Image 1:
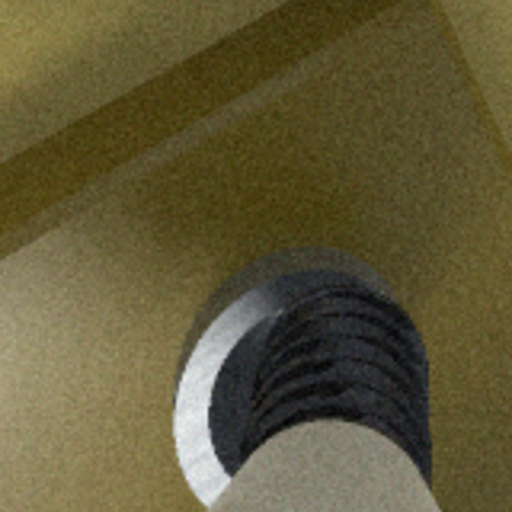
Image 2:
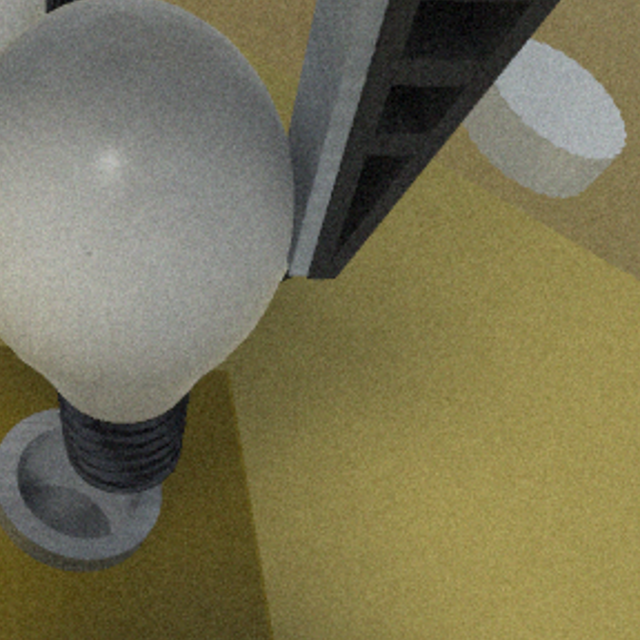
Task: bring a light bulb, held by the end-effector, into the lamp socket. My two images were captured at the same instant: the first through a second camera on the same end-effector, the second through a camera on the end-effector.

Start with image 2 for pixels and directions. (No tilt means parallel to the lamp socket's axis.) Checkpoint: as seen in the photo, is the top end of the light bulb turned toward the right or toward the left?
left

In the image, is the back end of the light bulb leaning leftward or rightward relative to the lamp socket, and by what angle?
Leftward, 14.3°

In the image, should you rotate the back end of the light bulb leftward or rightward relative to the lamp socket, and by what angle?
Rightward, 14.3°

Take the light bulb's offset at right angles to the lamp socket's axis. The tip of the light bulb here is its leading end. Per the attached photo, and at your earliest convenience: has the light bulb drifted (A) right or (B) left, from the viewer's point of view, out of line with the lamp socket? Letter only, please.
A

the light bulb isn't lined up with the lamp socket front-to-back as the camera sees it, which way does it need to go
forward, toward the camera

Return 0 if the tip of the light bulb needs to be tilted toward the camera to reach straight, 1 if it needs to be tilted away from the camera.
0

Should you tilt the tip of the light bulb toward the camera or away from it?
toward

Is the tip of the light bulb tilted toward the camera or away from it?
away
